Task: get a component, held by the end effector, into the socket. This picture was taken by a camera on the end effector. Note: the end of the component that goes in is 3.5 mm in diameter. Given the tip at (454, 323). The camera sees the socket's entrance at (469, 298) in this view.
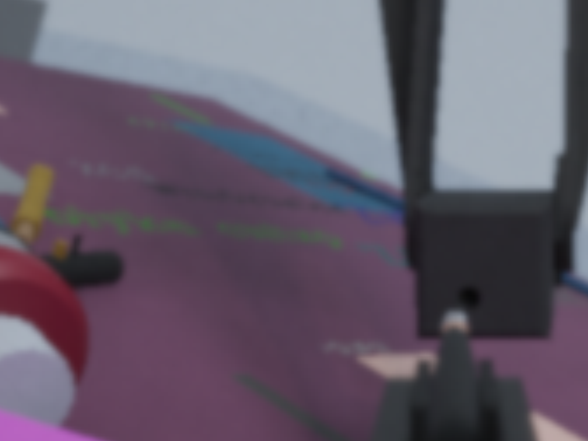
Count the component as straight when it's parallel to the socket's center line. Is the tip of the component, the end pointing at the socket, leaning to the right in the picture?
No
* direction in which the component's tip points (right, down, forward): [-0.02, -0.13, 0.99]
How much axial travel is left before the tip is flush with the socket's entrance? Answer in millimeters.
Hard to tell from nearly end-on: about 5 to 28 mm. A look from the side would help.
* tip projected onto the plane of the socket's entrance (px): (469, 298)
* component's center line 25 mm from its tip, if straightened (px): (435, 356)
